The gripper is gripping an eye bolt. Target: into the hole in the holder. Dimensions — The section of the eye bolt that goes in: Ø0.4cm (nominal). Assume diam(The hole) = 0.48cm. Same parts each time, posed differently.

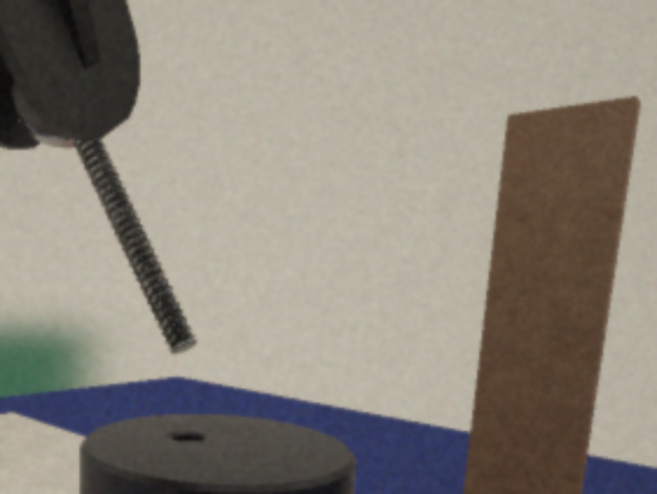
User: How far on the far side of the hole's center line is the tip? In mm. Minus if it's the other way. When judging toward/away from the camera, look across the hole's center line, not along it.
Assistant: -5
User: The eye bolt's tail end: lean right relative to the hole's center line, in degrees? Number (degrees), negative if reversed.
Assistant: -27

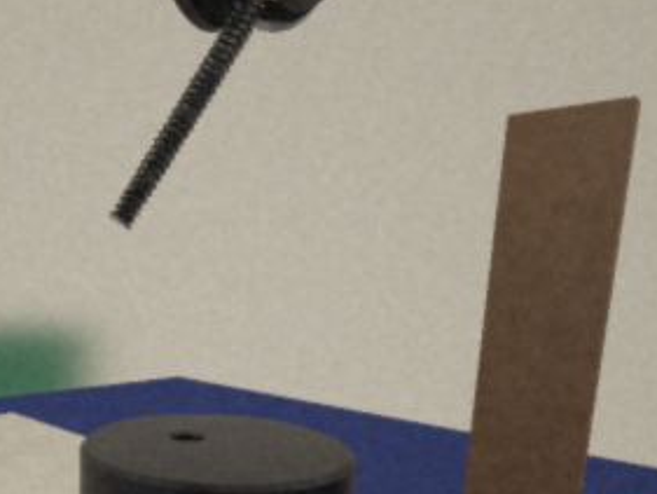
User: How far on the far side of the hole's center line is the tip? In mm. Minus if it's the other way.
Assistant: 5
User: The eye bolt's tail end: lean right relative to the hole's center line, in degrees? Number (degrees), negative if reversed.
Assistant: 31

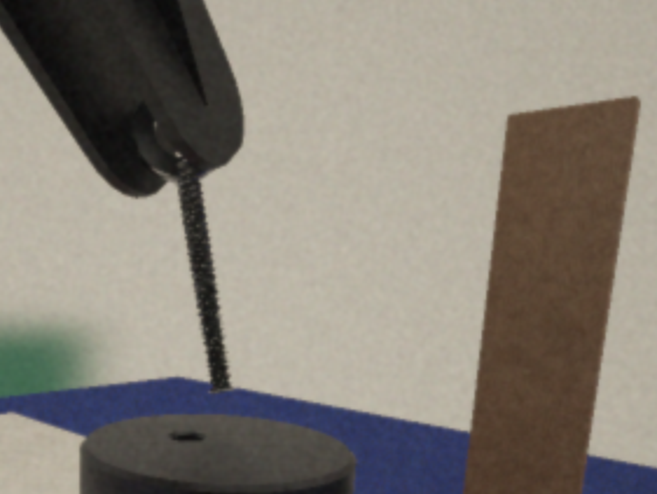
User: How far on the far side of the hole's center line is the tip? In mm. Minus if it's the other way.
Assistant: 8
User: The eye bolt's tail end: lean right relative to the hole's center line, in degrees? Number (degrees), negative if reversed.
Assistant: -12

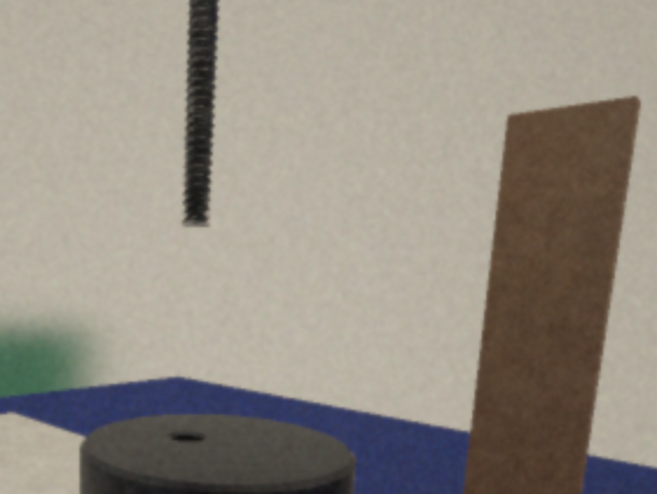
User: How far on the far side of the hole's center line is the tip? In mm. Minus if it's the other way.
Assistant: 0
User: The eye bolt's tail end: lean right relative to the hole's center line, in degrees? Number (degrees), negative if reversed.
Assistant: 0

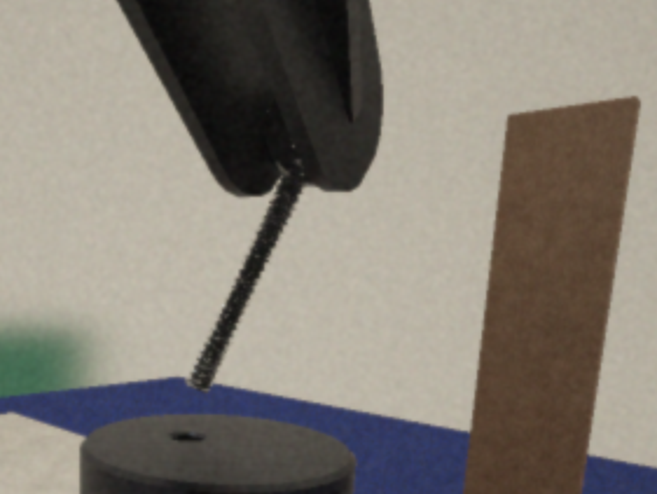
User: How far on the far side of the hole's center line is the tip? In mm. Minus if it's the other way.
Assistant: 6
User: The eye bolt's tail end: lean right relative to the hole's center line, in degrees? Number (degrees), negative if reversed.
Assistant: 22

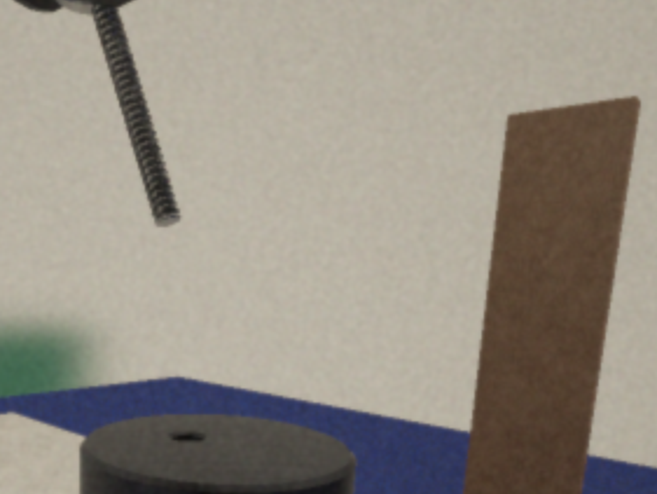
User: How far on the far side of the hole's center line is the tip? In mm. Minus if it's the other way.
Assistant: 4
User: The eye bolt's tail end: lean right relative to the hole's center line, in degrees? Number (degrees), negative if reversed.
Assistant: -19

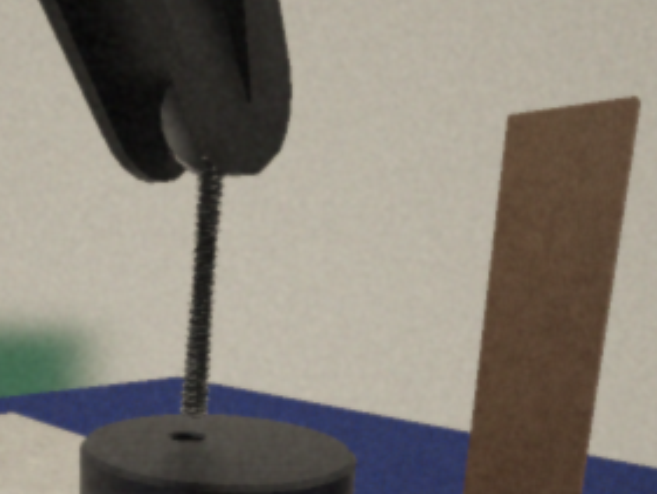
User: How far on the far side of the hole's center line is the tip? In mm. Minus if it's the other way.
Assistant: 1
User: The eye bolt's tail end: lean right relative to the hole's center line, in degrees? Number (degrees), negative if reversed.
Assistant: 2

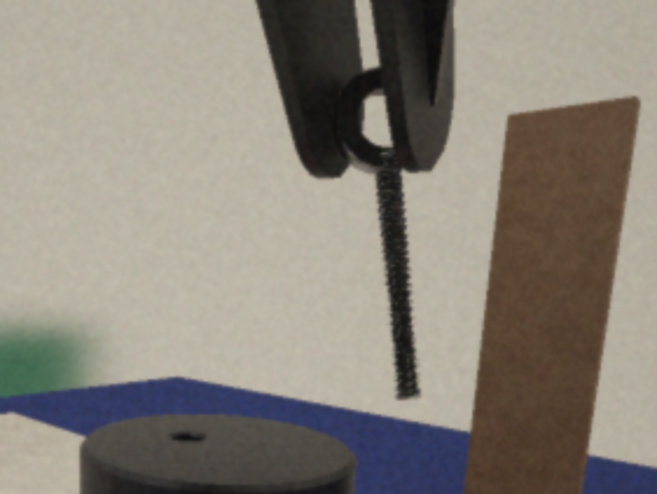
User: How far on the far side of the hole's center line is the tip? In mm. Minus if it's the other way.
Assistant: 9
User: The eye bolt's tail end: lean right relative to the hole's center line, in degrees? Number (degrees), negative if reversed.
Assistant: -9
